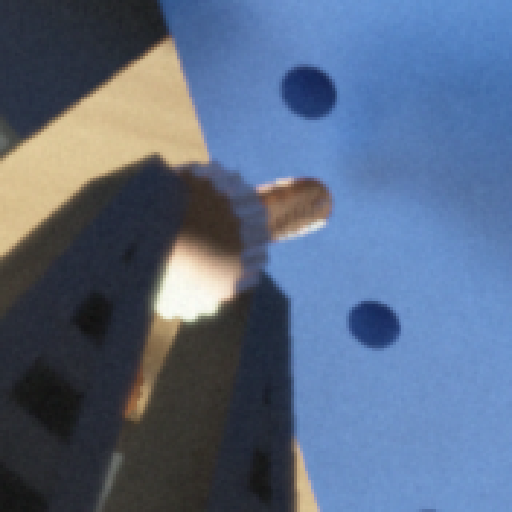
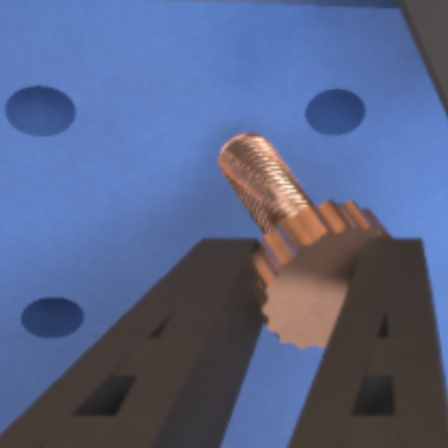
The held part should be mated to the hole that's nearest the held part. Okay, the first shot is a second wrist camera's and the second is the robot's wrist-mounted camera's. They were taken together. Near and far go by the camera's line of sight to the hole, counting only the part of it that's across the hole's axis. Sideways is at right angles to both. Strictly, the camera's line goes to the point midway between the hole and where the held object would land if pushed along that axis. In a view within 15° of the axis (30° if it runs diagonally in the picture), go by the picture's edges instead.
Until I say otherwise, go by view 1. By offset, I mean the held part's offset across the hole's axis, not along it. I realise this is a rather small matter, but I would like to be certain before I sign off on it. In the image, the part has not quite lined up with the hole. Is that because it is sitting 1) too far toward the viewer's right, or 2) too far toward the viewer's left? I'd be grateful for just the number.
1
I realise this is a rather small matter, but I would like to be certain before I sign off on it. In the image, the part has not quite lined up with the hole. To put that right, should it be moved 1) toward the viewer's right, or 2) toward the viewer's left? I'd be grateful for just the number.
2
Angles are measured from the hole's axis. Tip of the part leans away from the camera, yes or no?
Yes
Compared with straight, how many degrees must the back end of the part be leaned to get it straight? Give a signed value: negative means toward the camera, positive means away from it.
+8°
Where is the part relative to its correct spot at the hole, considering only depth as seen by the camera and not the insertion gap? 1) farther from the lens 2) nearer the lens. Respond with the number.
1
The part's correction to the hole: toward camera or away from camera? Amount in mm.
Toward camera, 5.1 mm.
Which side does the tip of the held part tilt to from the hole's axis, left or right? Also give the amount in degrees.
right, 17 degrees
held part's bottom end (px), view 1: x=310, y=201
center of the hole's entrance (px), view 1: x=308, y=92
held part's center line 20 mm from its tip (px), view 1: x=187, y=239
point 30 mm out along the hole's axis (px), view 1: x=167, y=241
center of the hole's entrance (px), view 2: x=335, y=112
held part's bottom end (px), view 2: x=243, y=154
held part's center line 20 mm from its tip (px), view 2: x=330, y=278
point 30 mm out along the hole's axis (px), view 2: x=362, y=329
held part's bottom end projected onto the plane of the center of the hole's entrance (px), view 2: x=242, y=114
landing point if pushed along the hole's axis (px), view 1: x=333, y=172
